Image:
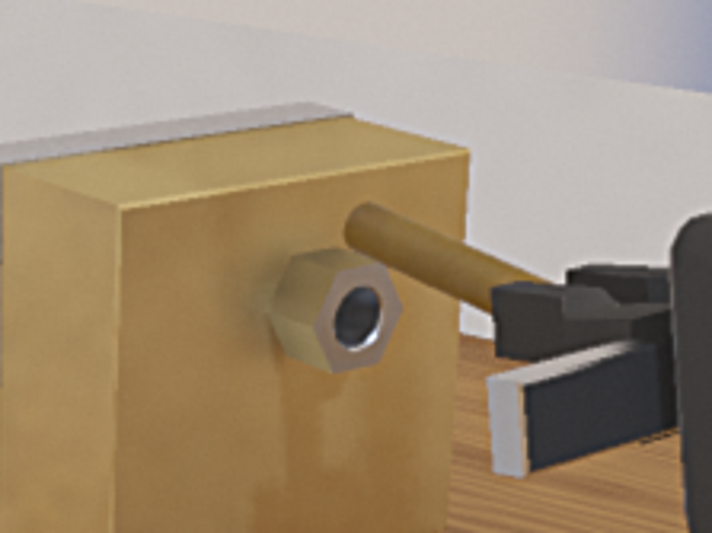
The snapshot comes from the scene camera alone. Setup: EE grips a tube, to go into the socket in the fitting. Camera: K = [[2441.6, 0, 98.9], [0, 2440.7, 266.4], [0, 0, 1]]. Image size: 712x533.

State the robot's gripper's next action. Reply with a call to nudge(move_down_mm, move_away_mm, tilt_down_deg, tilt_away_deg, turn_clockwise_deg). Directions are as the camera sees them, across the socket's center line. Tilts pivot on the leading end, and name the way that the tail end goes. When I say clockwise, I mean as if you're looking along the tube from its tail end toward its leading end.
nudge(15.4, 14.2, -5, 2, 0)

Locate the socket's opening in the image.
[358, 318]

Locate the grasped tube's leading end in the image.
[364, 226]

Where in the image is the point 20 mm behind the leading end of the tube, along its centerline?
[440, 261]

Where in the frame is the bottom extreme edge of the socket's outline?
[348, 347]

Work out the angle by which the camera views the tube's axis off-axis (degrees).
43

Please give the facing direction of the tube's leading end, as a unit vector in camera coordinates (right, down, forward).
[-0.54, -0.30, 0.78]

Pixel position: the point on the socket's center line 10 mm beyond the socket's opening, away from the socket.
[397, 331]

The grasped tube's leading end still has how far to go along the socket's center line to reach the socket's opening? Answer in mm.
8 mm

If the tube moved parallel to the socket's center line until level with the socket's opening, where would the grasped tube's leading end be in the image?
[332, 217]

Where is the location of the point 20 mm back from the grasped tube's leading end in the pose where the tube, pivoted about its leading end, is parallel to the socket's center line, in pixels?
[447, 252]
